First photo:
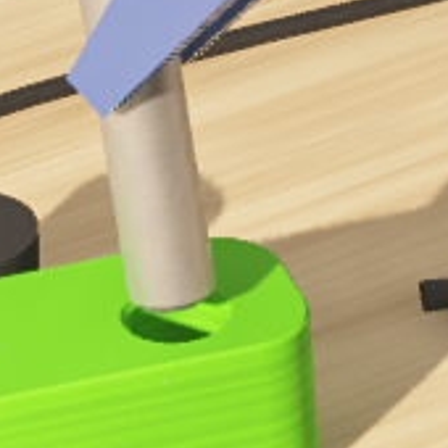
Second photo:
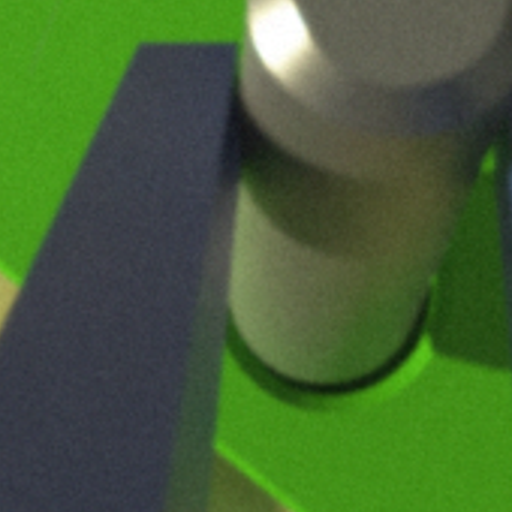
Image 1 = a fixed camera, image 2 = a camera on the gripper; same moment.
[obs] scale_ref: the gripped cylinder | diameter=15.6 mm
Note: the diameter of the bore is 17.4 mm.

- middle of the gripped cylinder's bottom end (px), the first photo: [174, 299]
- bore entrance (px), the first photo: [175, 313]
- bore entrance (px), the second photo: [332, 282]
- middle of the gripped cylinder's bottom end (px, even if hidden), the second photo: [323, 285]
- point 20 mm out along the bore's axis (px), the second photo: [327, 262]
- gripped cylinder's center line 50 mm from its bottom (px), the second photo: [372, 86]
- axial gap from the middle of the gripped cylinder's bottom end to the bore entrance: 3.3 mm
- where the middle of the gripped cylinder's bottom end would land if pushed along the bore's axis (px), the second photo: [324, 288]
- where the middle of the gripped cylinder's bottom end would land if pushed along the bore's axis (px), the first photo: [175, 315]

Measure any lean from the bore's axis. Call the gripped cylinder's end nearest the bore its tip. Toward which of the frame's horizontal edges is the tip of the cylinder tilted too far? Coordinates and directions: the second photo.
Toward the bottom edge

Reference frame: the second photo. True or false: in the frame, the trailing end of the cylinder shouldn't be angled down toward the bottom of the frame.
False

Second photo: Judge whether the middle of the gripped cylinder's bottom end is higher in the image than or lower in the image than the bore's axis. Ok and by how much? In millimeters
lower, 0.5 mm

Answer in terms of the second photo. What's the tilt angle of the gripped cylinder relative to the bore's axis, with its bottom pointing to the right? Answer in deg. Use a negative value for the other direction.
-4.5

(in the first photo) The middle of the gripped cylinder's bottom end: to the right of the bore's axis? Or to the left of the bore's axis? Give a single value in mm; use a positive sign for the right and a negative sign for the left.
-0.1

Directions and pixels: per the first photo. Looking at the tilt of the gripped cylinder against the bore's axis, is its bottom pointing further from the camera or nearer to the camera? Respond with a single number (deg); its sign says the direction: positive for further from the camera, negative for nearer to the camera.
-9.2

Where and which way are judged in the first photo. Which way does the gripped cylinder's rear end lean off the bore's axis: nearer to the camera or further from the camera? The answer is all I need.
further
